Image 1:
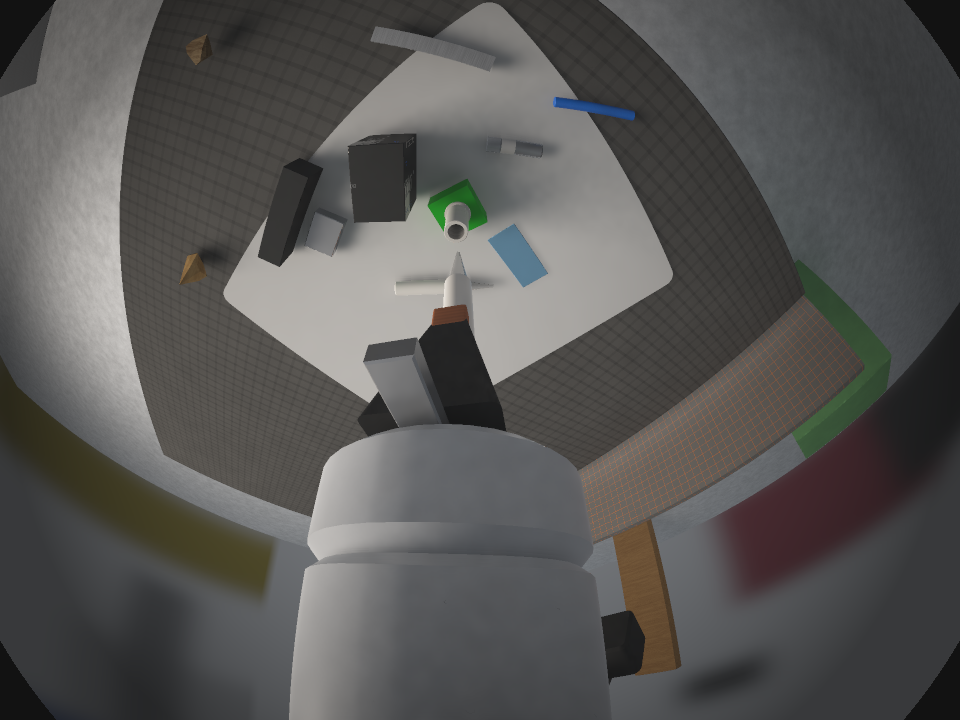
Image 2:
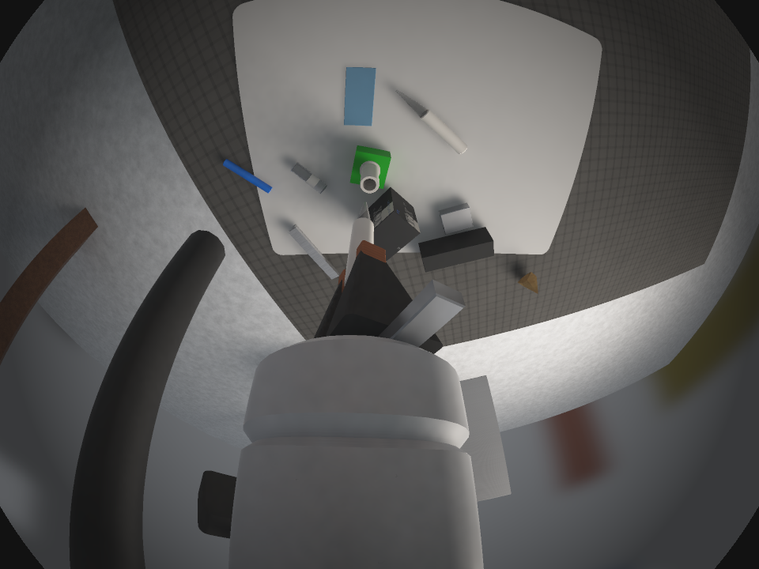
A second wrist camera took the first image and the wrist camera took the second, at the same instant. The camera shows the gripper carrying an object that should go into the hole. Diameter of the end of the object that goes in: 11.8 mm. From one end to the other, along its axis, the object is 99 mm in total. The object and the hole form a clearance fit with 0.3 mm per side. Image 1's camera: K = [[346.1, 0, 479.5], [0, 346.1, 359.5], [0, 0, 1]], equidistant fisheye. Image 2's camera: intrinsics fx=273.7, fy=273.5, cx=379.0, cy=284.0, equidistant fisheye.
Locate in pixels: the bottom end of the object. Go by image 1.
(458, 253)
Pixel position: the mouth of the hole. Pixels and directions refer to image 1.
(456, 231)
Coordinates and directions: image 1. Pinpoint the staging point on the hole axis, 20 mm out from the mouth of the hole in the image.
(455, 242)
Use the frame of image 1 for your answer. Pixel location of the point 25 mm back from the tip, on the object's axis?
(458, 272)
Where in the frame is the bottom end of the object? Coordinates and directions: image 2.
(365, 202)
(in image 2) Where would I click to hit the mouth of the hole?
(369, 184)
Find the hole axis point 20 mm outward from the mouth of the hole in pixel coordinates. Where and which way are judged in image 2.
(369, 193)
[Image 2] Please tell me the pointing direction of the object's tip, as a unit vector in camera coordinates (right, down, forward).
[-0.01, -0.67, 0.74]
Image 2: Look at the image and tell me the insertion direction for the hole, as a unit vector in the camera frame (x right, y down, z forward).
[-0.02, -0.69, 0.73]
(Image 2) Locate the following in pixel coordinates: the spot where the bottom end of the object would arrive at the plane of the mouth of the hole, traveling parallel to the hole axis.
(366, 184)
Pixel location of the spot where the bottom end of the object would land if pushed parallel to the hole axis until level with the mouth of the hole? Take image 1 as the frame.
(459, 230)
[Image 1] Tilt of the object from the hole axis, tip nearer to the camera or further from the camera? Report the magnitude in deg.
0°
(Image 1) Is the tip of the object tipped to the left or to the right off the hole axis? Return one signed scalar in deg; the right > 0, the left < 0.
-1
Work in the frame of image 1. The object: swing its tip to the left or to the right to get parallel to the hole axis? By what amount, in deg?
right, 1°
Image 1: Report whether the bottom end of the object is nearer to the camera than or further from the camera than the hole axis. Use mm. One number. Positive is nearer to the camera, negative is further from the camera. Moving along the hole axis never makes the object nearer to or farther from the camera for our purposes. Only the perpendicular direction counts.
1.7
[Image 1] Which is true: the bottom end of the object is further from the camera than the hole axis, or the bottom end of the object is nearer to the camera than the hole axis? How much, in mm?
nearer, 1.7 mm
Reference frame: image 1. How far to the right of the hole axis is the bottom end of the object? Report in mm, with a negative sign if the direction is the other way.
2.5
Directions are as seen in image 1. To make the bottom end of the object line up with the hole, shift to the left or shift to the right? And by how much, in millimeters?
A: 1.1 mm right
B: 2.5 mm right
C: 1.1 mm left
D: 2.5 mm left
D
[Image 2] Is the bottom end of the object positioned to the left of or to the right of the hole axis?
left
